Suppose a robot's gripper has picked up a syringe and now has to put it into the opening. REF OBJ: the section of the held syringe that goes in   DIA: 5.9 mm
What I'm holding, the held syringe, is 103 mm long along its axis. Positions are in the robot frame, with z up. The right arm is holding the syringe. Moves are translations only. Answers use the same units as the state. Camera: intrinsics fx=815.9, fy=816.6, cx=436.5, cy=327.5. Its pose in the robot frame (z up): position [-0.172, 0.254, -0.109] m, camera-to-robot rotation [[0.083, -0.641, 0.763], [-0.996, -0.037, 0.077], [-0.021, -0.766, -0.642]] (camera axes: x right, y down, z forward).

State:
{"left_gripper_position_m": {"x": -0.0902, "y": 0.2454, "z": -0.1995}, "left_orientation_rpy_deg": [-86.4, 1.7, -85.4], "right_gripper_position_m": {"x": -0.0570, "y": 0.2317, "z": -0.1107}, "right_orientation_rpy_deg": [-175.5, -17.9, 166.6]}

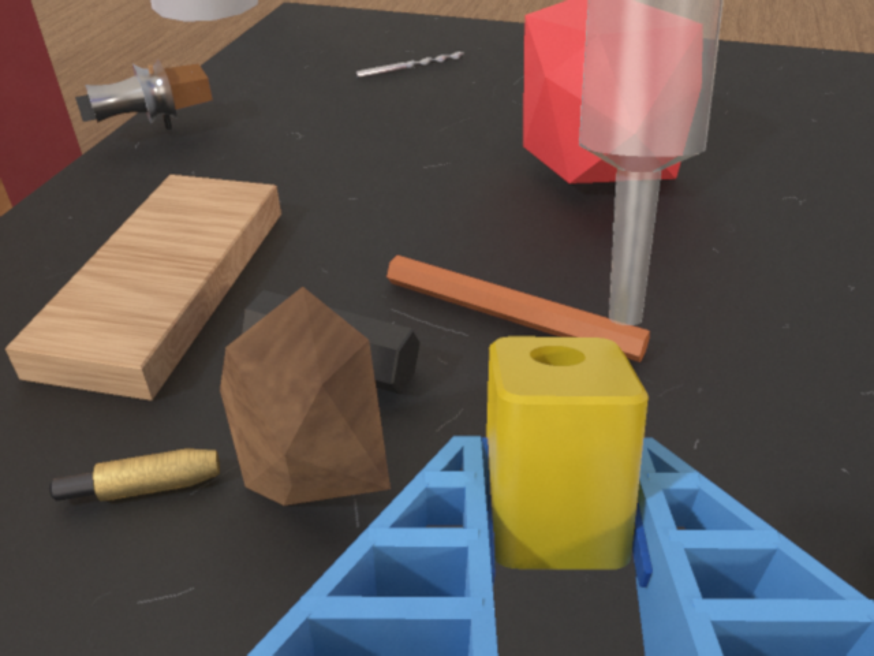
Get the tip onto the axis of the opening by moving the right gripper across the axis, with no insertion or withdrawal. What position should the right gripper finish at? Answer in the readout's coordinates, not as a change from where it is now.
{"x": -0.0652, "y": 0.2418, "z": -0.1077}
